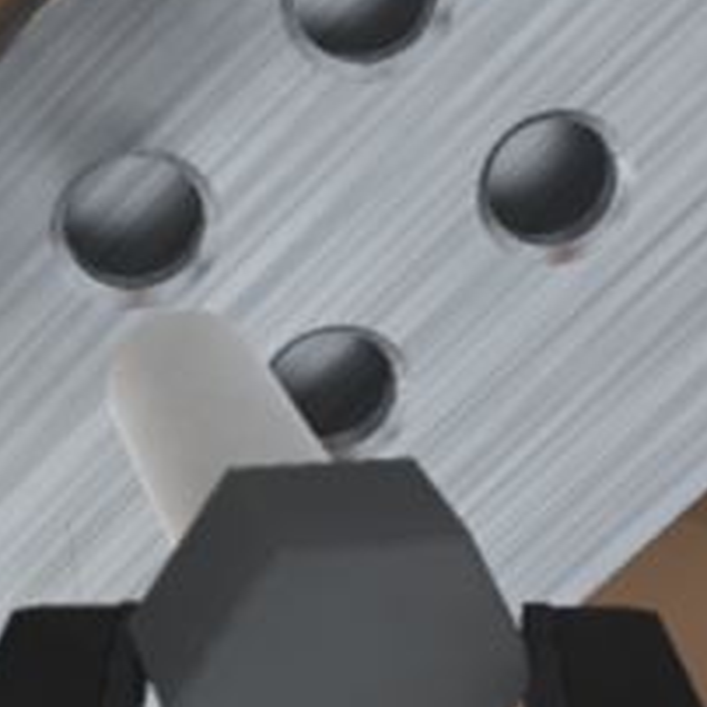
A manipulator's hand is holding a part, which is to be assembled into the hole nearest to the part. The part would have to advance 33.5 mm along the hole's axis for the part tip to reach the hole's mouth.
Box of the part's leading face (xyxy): [107, 310, 259, 453]
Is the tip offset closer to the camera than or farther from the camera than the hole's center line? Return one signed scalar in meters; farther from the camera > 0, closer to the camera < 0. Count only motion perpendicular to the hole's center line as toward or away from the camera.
0.0015
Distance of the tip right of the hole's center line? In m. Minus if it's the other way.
0.0003
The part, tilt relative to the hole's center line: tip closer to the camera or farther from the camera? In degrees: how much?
0.7 degrees farther
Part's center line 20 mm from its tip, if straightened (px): (216, 496)
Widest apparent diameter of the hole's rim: 144 px
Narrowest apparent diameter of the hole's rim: 132 px
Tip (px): (183, 382)
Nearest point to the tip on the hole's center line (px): (176, 368)
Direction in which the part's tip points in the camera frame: [-0.29, -0.51, 0.81]
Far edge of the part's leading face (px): (202, 448)
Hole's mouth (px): (136, 230)
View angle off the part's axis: 27.0 degrees
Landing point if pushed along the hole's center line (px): (142, 242)
